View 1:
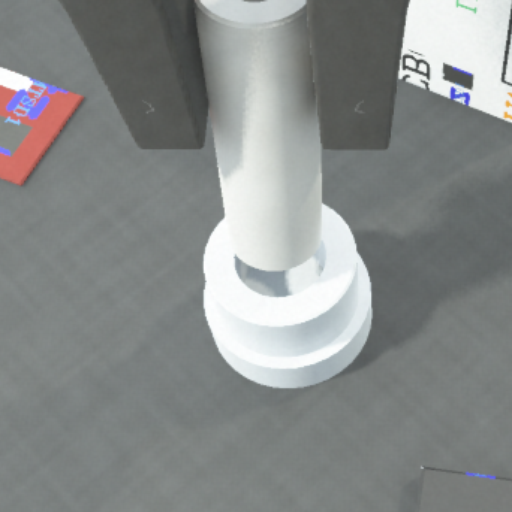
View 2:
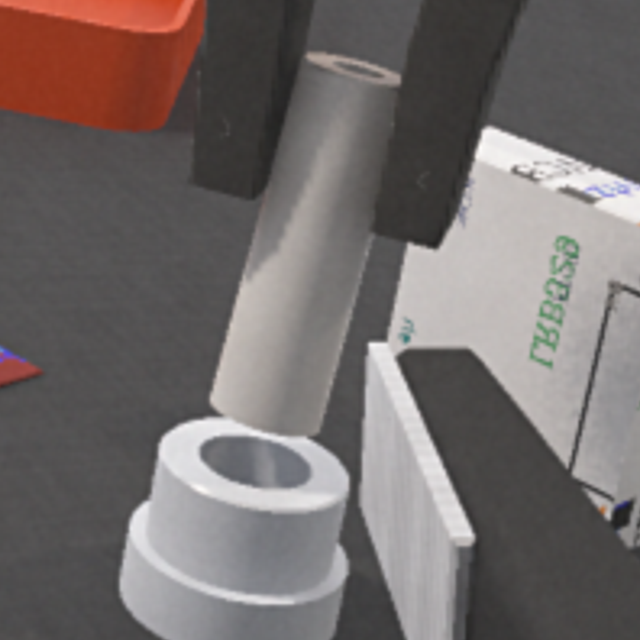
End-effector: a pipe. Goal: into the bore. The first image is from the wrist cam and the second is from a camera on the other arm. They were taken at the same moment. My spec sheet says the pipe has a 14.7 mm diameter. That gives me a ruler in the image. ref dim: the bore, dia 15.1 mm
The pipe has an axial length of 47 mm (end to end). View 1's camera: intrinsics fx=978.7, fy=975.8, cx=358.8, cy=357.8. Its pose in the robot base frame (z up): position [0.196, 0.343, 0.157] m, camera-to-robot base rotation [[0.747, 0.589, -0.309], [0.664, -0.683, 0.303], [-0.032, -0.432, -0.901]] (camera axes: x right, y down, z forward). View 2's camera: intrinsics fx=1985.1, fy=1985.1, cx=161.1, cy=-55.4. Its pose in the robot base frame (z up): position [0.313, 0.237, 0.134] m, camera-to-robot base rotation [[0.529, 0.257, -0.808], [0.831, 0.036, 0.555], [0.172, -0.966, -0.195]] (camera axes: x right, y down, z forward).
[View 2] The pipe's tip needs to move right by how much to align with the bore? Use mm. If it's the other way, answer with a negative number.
0
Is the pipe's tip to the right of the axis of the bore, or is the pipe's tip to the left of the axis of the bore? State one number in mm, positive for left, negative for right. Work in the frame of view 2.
0
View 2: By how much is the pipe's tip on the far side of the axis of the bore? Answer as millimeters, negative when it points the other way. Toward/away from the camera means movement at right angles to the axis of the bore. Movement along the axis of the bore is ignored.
0
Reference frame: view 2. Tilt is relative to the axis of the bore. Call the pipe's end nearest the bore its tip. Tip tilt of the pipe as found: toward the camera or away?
As found, the tip is tilted 5° toward the camera.
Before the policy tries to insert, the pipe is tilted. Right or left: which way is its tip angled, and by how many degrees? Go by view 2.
Left, 4 degrees
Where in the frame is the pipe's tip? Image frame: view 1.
(275, 233)
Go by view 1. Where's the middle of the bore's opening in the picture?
(280, 256)
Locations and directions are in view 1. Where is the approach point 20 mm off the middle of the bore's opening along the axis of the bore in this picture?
(265, 184)
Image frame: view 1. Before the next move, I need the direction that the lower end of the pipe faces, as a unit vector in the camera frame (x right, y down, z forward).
[-0.02, 0.51, 0.86]
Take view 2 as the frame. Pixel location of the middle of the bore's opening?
(255, 461)
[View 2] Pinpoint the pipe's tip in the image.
(265, 413)
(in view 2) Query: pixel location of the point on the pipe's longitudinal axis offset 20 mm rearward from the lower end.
(304, 268)
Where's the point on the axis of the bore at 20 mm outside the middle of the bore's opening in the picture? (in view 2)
(283, 319)
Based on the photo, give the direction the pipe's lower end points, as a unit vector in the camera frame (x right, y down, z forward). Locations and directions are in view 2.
[-0.25, 0.96, 0.12]
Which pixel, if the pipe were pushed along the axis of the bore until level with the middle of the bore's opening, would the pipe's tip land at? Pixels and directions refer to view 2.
(255, 460)
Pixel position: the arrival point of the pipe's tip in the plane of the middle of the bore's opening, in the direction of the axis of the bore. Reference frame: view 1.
(280, 255)
